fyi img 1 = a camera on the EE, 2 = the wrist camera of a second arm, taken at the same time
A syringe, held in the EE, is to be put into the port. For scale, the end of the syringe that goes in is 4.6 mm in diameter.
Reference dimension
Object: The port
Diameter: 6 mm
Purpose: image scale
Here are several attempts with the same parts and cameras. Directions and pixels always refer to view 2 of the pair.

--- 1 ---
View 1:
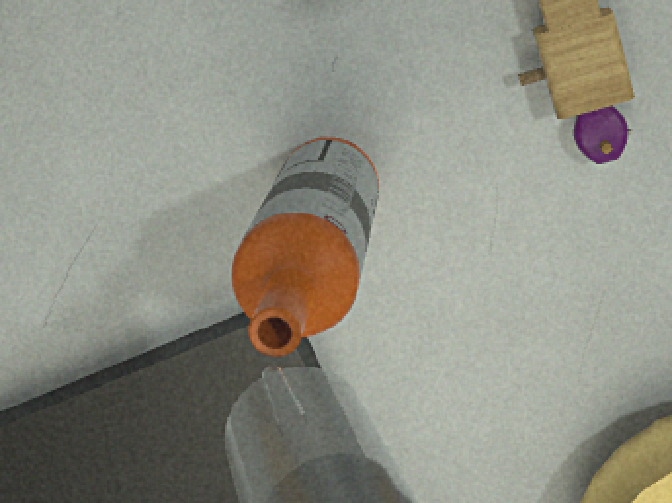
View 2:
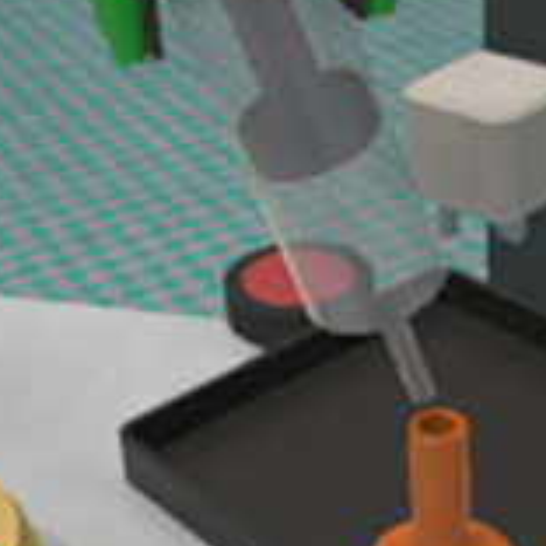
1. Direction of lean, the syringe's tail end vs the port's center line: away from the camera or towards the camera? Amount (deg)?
6 degrees towards

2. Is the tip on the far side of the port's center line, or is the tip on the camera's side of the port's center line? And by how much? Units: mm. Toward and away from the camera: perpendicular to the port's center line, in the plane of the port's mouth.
7.2 mm to the far side

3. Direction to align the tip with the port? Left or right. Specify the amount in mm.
2.0 mm right

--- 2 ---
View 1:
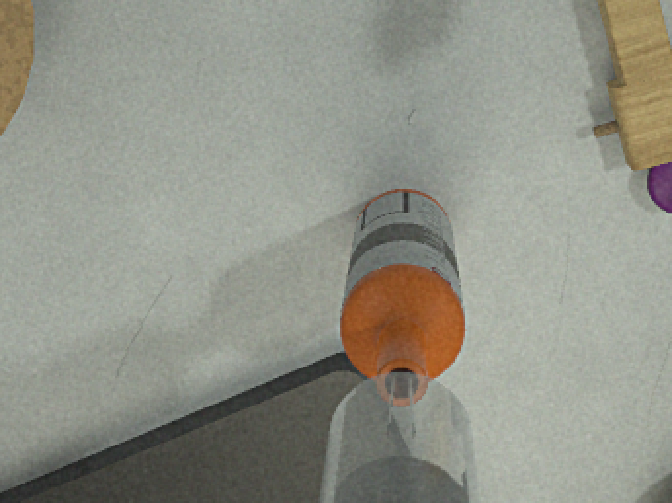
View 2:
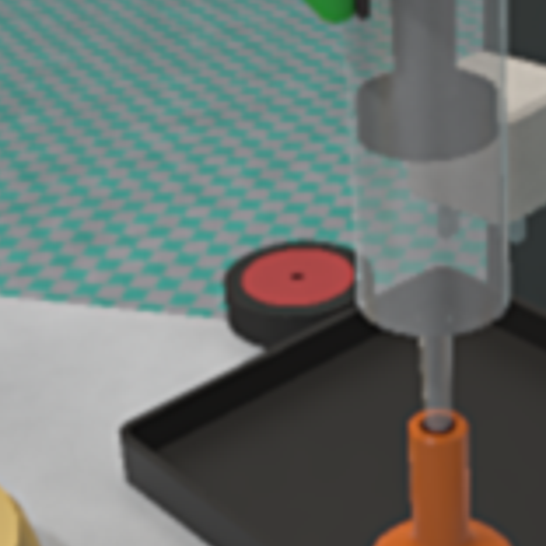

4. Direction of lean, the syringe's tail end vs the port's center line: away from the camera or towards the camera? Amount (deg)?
0 degrees

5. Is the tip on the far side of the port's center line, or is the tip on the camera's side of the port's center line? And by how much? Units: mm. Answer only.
0.0 mm

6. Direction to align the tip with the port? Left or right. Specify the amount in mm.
0.0 mm

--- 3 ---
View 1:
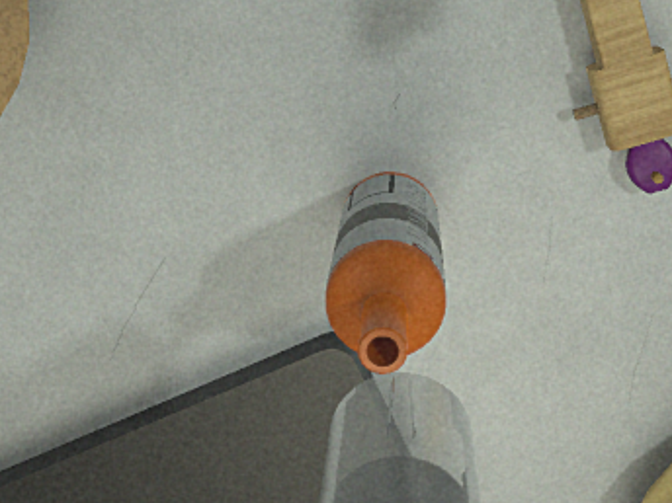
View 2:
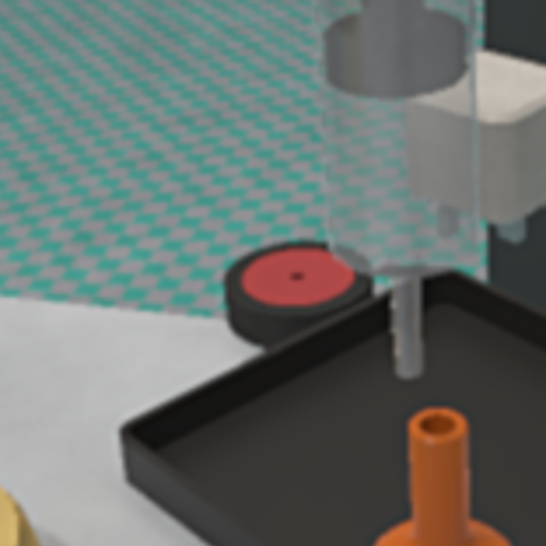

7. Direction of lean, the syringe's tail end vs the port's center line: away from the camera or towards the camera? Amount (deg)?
0 degrees

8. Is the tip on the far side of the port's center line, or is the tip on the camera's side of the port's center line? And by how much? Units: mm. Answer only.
1.2 mm to the far side

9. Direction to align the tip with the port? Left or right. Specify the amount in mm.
4.1 mm right

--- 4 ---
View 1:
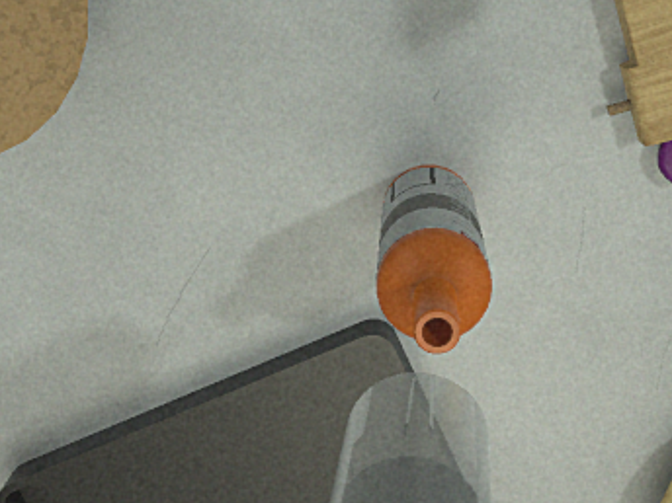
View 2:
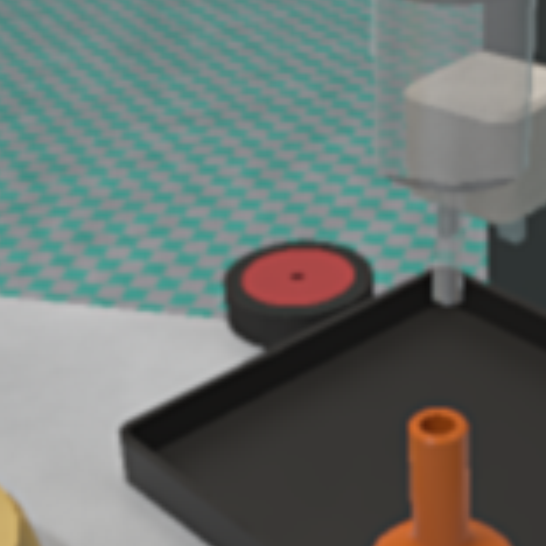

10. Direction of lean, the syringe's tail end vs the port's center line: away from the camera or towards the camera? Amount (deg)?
1 degree away

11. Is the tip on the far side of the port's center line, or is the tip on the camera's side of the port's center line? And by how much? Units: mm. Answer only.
2.8 mm to the far side

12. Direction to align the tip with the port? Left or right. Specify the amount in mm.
2.3 mm left

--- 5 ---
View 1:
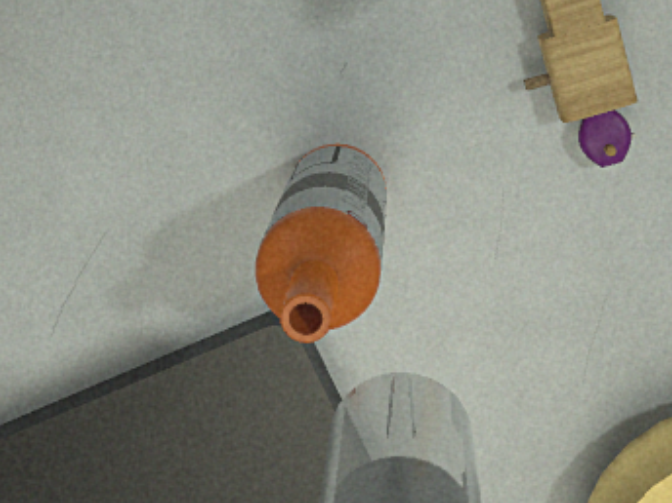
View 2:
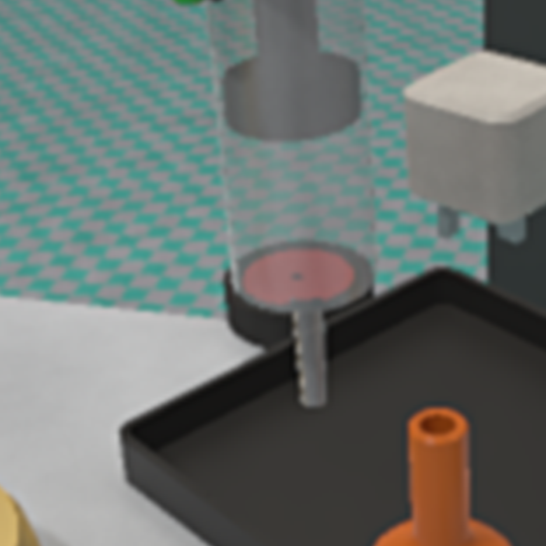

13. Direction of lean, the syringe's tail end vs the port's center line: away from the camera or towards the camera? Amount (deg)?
0 degrees

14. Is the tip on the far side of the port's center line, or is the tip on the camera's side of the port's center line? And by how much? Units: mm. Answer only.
5.8 mm to the far side

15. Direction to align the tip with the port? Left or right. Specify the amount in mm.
19.2 mm right

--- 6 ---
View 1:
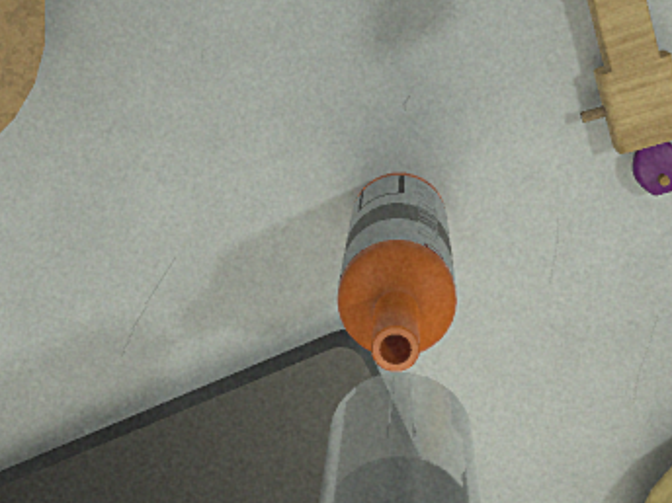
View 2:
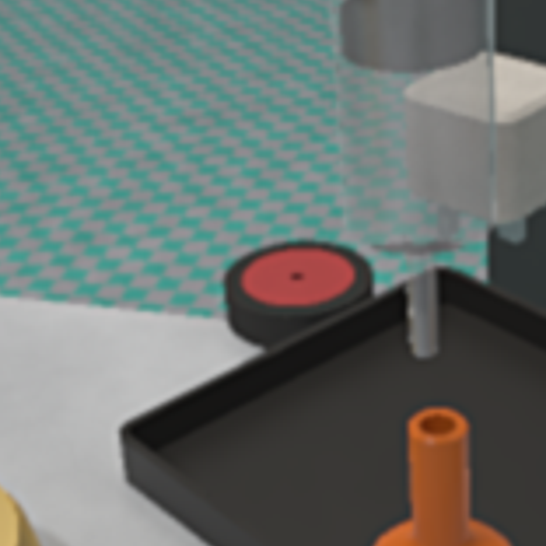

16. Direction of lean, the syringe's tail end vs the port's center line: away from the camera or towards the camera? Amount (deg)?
0 degrees

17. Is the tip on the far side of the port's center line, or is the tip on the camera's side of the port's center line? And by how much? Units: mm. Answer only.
1.0 mm to the far side

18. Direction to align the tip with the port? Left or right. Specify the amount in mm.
1.6 mm right
